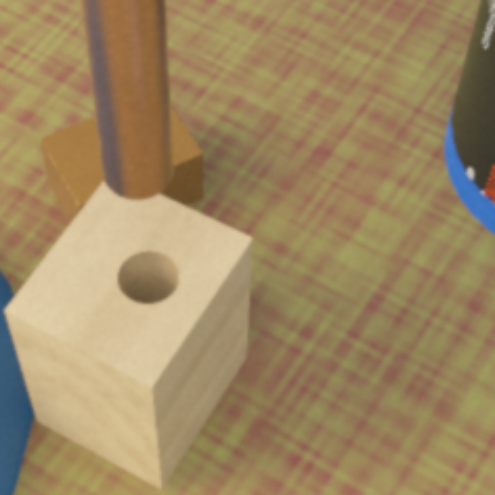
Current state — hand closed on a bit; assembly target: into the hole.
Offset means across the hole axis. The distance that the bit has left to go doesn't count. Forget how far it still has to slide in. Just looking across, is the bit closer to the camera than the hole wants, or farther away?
closer
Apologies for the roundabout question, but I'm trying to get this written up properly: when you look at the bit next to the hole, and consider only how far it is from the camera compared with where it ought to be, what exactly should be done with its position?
Move it farther from the camera
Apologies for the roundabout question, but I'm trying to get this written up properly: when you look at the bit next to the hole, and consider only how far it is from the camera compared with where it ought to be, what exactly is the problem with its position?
It's too close to the camera
